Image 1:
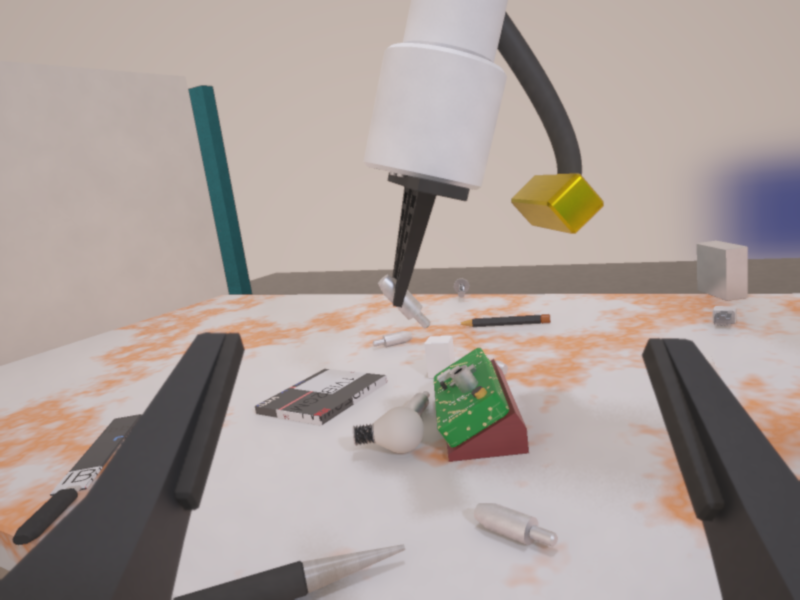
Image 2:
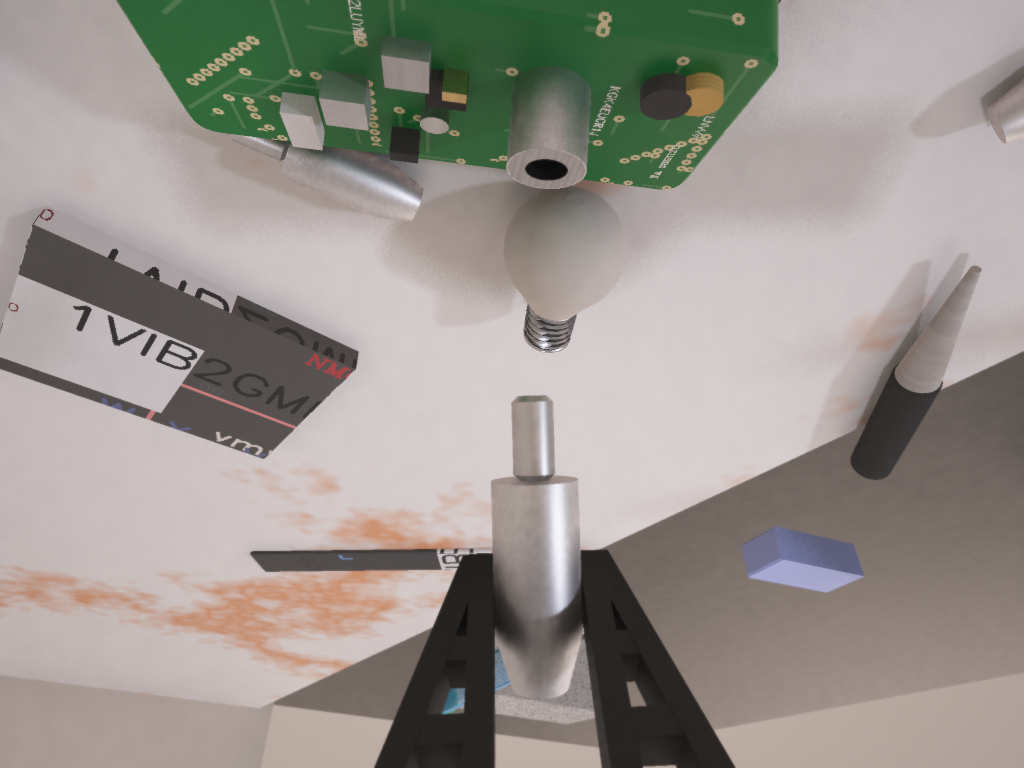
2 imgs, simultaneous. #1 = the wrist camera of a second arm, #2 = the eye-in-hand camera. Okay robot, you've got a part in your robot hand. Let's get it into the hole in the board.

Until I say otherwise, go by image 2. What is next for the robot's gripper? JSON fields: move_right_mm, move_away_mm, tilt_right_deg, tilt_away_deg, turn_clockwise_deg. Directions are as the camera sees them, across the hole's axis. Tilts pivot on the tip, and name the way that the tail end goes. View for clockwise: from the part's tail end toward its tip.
{"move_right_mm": 0.0, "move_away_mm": 1.0, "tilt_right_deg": -5, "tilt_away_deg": -8, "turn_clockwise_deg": 0}
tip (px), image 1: (428, 325)
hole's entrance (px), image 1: (458, 371)
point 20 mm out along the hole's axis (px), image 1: (438, 343)
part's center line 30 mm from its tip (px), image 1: (392, 288)
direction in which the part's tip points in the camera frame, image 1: [0.67, 0.69, 0.26]
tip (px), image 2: (532, 395)
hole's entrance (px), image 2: (546, 169)
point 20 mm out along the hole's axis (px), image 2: (537, 306)
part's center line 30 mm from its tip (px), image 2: (538, 626)
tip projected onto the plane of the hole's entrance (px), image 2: (546, 166)
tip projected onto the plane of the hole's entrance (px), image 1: (459, 370)
